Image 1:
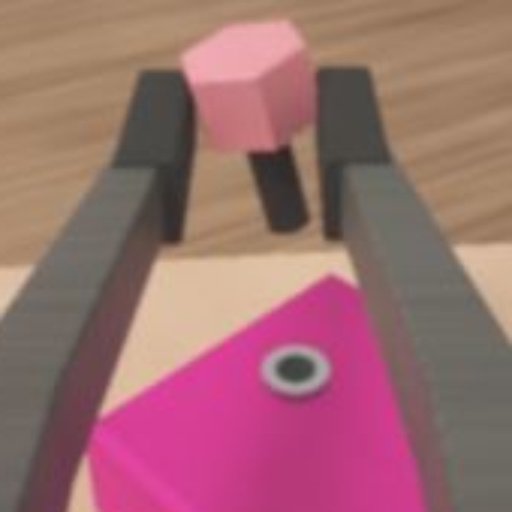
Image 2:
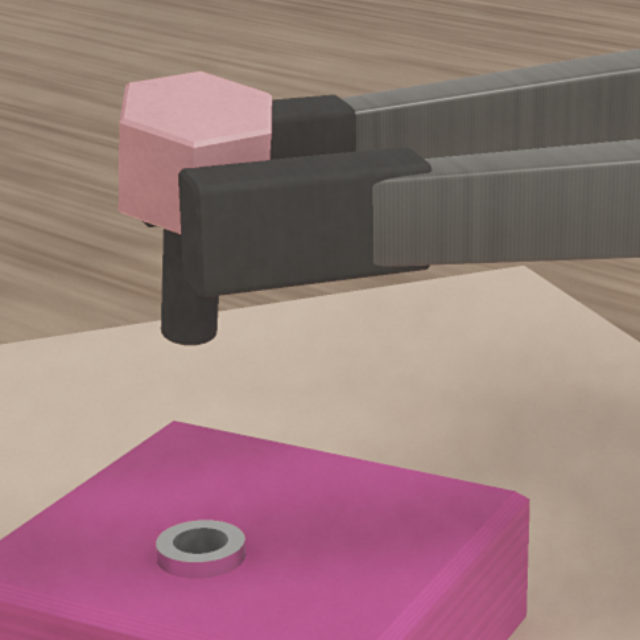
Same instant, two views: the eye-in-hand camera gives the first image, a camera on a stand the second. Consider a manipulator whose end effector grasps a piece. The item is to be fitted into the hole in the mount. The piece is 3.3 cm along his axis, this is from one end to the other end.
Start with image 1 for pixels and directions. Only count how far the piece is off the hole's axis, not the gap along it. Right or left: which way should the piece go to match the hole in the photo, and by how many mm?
Right, 1 mm
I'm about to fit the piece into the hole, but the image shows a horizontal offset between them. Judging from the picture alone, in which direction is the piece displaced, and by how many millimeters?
Left, 1 mm.
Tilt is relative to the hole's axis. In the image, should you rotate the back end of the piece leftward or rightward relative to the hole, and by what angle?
Rightward, 12°
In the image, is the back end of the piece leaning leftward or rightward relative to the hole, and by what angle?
Leftward, 12°
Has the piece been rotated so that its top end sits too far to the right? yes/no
no
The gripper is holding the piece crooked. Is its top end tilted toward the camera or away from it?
toward
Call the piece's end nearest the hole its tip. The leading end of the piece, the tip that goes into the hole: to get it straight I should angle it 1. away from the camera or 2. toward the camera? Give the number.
2
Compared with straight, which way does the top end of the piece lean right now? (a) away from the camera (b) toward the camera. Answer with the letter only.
b
